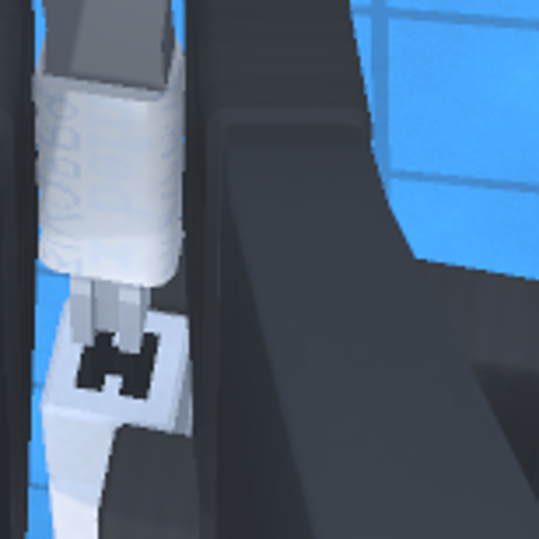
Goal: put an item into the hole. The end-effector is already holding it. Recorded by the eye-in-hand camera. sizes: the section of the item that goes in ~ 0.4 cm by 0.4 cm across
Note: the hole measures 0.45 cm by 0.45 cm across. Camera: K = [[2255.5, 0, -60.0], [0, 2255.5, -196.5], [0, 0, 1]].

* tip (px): [111, 321]
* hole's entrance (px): [117, 360]
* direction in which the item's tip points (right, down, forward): [0.06, 0.74, 0.67]
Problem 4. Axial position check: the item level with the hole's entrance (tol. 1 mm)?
no
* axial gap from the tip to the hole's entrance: 7.6 mm
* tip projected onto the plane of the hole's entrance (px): [114, 384]
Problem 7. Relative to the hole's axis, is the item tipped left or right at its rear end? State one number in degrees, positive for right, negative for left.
2
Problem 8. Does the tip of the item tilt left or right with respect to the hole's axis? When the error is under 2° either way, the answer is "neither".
neither
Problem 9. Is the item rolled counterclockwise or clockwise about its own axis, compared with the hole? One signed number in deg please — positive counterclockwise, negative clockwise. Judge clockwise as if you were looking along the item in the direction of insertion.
1
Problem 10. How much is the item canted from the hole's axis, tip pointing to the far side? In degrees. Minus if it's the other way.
-5
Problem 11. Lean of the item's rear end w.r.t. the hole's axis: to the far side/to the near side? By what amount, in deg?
5° to the far side
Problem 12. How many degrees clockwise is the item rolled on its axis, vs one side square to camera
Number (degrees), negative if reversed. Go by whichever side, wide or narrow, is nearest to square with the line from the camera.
11
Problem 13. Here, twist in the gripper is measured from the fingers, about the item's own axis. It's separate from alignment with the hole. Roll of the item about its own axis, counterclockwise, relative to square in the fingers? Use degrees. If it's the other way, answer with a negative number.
-11
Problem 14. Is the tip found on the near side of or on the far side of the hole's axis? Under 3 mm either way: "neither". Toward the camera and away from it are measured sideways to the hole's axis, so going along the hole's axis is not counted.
neither
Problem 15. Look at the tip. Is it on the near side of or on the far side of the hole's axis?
near side
